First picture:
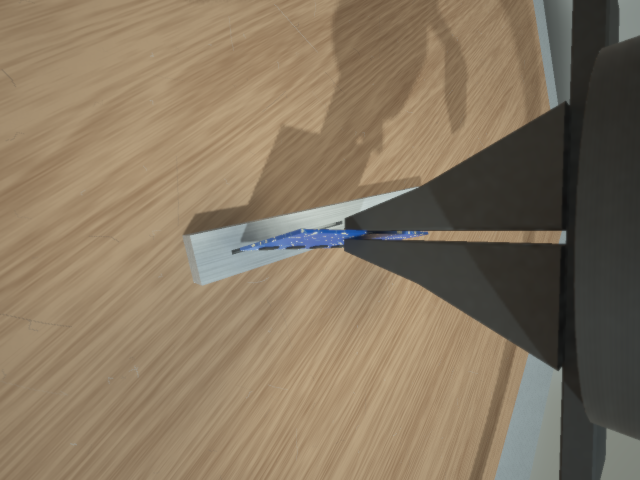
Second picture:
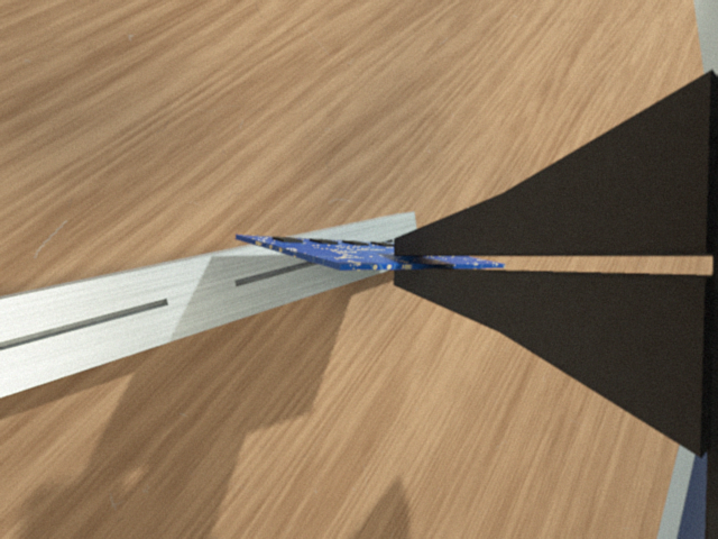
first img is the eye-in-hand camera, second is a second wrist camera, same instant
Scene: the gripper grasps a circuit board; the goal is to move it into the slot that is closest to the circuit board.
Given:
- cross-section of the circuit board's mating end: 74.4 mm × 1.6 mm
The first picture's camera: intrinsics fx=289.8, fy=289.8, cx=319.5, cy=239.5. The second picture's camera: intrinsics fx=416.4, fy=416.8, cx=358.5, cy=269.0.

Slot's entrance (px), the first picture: [295, 235]
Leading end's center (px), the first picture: [305, 247]
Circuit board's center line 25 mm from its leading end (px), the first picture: [335, 241]
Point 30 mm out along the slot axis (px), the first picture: [332, 235]
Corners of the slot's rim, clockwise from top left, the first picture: [233, 249], [341, 220], [341, 224], [234, 254]
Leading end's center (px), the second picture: [328, 241]
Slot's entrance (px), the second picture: [325, 259]
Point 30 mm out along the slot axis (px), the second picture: [378, 259]
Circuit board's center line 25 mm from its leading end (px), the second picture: [375, 251]
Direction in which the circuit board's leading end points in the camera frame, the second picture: [-0.67, -0.19, 0.72]
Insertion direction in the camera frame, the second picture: [-0.65, -0.02, 0.76]
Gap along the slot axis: 6 mm
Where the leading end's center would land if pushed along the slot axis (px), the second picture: [319, 241]
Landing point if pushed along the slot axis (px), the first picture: [299, 247]
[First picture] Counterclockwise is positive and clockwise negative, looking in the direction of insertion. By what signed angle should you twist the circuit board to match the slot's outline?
+13°
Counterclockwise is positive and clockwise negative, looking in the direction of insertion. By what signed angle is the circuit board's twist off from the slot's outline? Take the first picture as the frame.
-13°
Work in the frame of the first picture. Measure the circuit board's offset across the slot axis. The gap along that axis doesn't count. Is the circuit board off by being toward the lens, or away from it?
Away from the lens, 3 mm.
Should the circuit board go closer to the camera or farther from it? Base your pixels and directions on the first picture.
Closer
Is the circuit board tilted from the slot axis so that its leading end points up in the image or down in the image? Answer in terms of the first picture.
Down
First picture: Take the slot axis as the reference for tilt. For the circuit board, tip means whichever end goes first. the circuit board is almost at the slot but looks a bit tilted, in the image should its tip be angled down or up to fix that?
its tip should be angled up.
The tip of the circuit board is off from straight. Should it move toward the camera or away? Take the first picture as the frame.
toward
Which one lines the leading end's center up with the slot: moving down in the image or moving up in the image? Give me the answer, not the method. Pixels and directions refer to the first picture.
Up
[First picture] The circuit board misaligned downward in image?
Yes
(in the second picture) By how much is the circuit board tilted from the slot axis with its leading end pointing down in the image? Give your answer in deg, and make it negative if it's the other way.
-10
